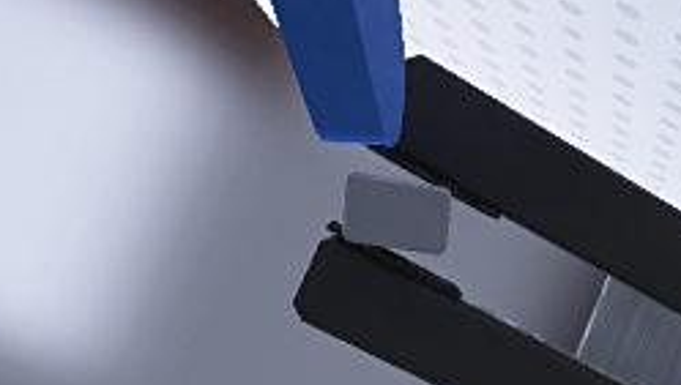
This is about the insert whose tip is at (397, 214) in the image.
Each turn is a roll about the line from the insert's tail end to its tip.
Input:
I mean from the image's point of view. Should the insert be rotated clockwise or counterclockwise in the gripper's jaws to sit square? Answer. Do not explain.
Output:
clockwise

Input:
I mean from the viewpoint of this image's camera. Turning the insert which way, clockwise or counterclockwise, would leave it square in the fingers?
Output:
clockwise

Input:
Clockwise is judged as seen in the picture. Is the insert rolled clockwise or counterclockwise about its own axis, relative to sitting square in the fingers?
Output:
counterclockwise

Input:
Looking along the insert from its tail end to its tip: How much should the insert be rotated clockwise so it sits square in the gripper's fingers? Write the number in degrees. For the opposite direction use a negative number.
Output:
-19
